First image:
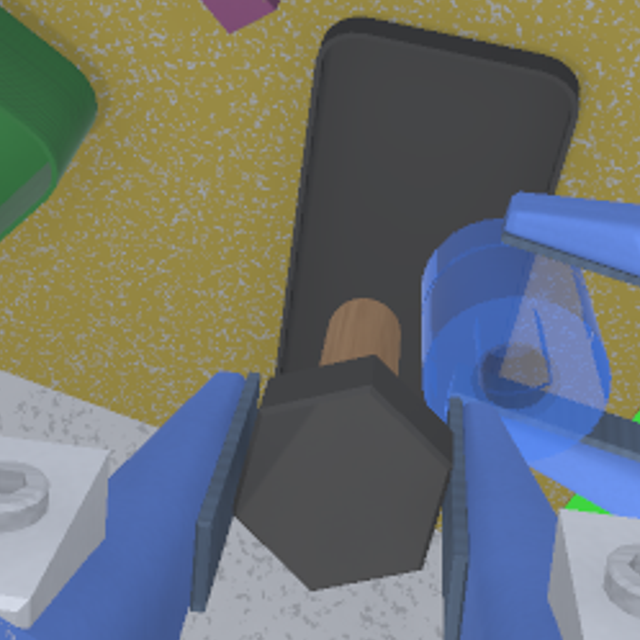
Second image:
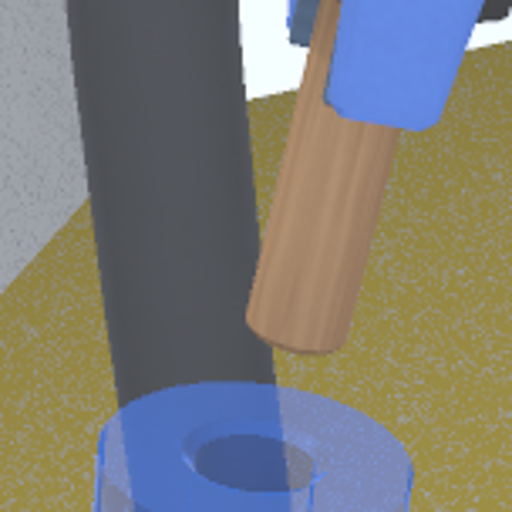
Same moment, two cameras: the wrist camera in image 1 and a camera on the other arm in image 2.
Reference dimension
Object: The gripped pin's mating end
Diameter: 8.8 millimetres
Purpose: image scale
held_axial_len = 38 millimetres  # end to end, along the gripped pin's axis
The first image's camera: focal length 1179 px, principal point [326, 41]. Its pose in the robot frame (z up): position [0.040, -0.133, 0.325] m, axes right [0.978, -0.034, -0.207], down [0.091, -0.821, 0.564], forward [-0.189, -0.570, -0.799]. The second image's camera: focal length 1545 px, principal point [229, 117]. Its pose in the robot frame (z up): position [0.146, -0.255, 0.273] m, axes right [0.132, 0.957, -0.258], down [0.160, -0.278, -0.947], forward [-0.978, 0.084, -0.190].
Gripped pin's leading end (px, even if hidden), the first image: [364, 330]
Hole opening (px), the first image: [516, 381]
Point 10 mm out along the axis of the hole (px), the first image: [523, 429]
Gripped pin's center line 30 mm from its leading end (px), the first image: [346, 449]
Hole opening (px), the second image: [255, 453]
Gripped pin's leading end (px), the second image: [294, 337]
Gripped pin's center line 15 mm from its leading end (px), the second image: [334, 171]
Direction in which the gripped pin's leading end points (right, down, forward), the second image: [-0.21, 0.95, 0.24]
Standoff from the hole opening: 0.6 mm
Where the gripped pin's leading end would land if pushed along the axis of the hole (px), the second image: [293, 343]
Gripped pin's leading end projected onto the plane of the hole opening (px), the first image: [364, 328]

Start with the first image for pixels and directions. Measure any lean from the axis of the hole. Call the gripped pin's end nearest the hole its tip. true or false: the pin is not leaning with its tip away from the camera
false

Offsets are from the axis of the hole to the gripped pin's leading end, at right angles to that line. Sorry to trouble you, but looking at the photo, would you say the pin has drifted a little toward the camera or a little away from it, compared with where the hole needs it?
toward

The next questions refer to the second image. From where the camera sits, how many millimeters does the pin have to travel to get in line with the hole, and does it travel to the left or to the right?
2.0 mm, to the left

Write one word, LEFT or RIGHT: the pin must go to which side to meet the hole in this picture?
LEFT
